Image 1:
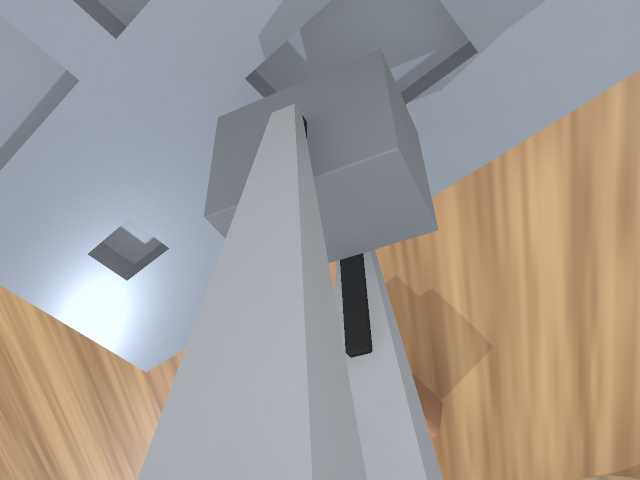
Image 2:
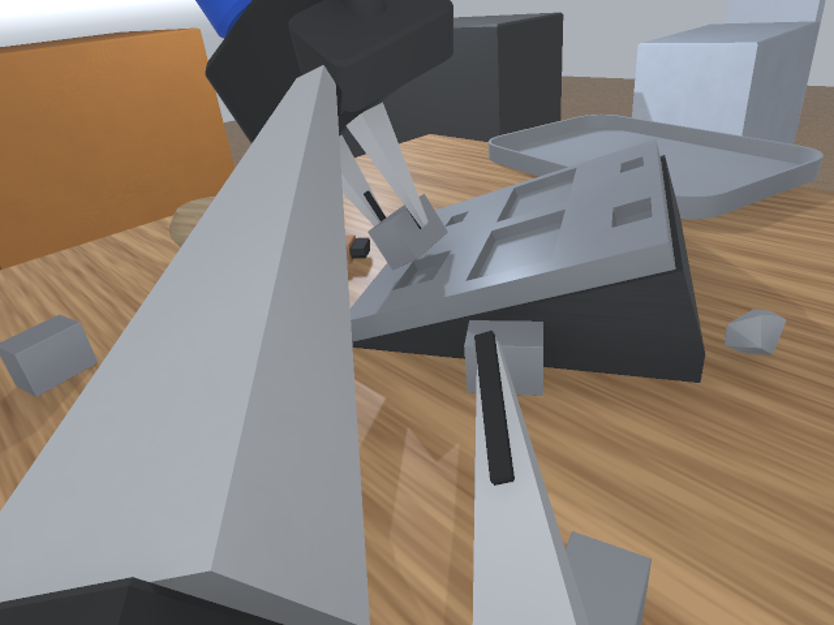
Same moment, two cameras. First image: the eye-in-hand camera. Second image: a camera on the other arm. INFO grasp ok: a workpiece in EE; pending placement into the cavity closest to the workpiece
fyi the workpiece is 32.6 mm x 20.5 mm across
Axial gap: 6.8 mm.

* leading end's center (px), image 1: (319, 124)
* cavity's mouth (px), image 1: (357, 65)
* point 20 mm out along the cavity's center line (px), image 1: (357, 116)
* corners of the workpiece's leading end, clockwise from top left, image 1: (217, 116), (380, 47), (417, 131), (271, 184)
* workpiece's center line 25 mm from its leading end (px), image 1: (323, 223)
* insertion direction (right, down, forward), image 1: [0.06, -0.64, 0.77]
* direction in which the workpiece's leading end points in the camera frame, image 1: [-0.02, -0.77, 0.64]
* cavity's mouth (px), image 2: (422, 269)
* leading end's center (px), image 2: (420, 251)
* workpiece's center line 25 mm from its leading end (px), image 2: (396, 212)
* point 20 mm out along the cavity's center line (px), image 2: (408, 236)
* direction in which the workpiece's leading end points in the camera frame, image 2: [0.53, 0.82, 0.22]
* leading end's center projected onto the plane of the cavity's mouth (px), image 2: (425, 261)
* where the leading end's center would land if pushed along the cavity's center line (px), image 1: (321, 107)
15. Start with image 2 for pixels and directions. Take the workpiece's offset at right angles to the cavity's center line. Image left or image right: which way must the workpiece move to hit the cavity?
Image left
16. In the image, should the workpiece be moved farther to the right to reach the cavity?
No
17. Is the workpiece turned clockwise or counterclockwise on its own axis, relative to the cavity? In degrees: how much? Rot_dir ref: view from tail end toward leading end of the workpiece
clockwise, 17°
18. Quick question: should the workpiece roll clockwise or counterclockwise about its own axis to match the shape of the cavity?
counterclockwise
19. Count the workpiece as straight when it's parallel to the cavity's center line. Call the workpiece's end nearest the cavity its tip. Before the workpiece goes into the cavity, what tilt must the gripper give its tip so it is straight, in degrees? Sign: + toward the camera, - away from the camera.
-8°
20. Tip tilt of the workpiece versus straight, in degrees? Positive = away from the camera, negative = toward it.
-8°
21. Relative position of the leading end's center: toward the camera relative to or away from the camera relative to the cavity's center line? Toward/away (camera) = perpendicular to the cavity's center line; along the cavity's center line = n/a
away
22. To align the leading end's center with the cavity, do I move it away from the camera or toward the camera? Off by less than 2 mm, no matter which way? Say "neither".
toward
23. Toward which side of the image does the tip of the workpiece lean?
Right
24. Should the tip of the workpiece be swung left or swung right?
It should be swung left.
